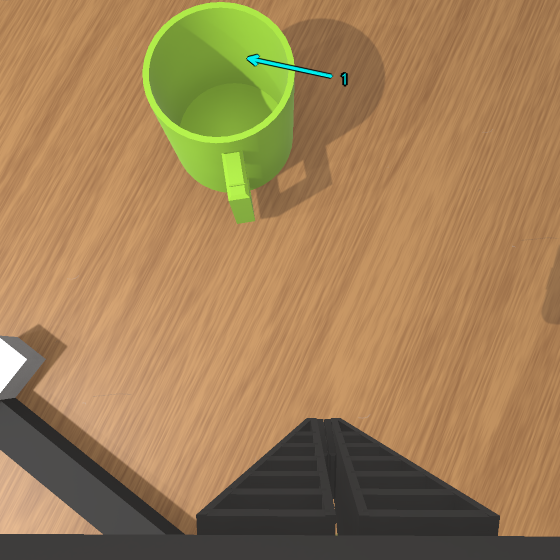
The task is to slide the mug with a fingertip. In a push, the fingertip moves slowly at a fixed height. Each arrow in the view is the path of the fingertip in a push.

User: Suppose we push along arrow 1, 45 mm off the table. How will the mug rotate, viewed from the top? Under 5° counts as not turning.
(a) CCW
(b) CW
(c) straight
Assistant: a
